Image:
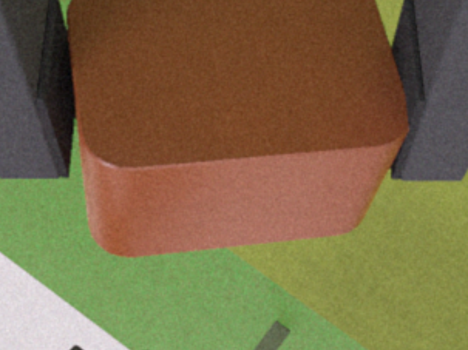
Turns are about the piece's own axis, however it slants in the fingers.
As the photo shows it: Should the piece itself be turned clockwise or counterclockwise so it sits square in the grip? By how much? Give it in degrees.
10° clockwise
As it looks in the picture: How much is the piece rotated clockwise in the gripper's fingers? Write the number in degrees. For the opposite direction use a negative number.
-10
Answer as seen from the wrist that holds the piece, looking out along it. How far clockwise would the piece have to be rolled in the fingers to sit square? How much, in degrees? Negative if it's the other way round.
10
